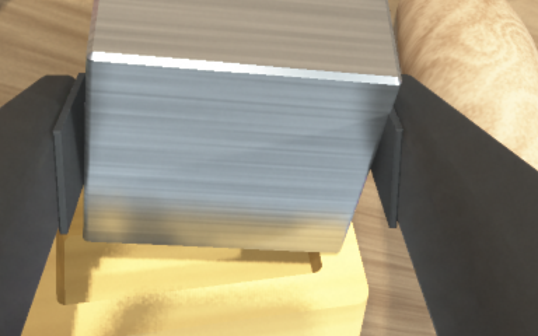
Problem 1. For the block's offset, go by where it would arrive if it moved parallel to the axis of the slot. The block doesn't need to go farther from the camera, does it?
No, it doesn't.
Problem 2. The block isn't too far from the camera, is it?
Yes, it is.
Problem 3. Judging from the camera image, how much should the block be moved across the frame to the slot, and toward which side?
4.8 mm toward the left
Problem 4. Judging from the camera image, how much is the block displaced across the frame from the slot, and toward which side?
4.8 mm toward the right
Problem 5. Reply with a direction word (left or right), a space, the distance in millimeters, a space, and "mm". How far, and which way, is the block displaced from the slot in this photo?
right 4.8 mm
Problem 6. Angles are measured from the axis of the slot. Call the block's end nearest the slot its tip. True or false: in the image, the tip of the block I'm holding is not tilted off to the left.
False
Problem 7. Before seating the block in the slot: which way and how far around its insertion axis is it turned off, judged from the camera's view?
clockwise 7°
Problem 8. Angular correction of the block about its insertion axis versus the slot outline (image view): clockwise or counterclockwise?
counterclockwise
